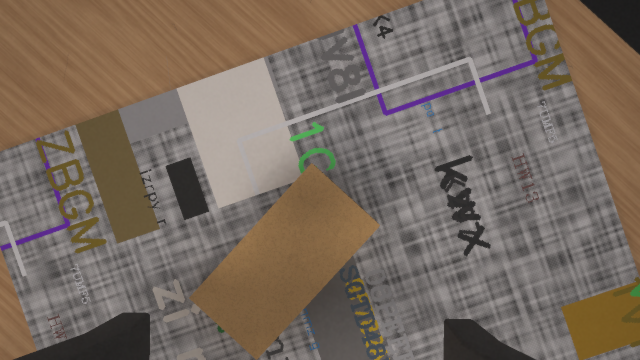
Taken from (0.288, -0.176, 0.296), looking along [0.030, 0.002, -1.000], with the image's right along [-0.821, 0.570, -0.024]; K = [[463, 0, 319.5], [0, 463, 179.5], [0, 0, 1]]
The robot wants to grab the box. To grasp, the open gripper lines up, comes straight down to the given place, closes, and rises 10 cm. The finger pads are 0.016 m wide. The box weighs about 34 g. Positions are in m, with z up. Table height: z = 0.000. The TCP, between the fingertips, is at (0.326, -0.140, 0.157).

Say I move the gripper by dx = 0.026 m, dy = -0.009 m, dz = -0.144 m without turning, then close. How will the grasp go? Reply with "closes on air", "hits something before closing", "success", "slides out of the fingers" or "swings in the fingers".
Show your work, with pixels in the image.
Open fingertips: (198, 265) and (343, 267)
Their height above the table: 0.013 m
Way in: a finger hits the box at (344, 258).
Answer: hits something before closing

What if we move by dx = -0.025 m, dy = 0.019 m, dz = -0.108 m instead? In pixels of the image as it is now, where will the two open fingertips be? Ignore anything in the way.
(287, 269) and (454, 271)

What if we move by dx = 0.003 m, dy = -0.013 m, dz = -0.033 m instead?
(156, 283) and (394, 287)

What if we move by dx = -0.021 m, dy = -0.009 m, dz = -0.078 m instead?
(239, 237) and (428, 240)

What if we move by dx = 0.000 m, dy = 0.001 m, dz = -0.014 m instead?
(167, 325) and (434, 330)
